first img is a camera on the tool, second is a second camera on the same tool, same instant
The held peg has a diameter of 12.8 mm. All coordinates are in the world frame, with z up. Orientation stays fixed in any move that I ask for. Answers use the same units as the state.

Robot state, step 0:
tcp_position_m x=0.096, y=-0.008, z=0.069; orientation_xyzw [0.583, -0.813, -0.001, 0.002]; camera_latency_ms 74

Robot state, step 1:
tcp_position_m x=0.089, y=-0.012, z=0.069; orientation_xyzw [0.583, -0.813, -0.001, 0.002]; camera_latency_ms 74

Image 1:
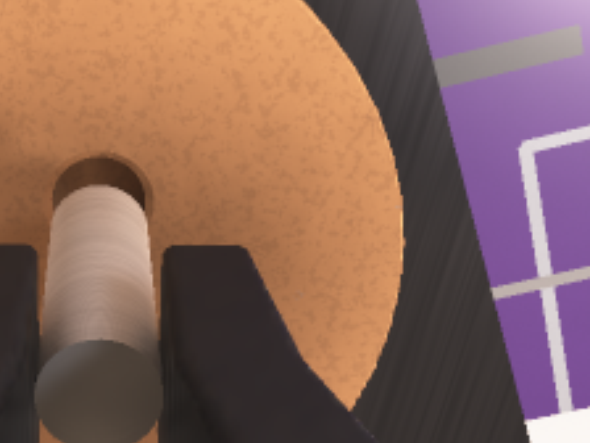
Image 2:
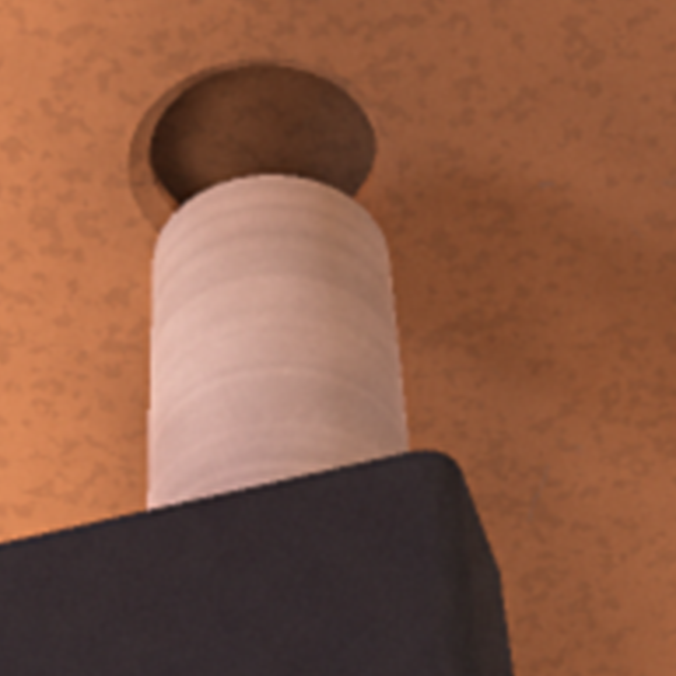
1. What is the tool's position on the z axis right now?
0.069
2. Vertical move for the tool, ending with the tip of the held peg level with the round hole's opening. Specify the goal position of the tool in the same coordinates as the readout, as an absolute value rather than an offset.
x=0.089, y=-0.012, z=0.061
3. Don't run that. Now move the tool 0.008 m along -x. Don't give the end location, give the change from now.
x=-0.008, y=0.000, z=0.000
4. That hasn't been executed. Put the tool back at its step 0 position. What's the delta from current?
x=0.007, y=0.004, z=0.000
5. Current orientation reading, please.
[0.583, -0.813, -0.001, 0.002]
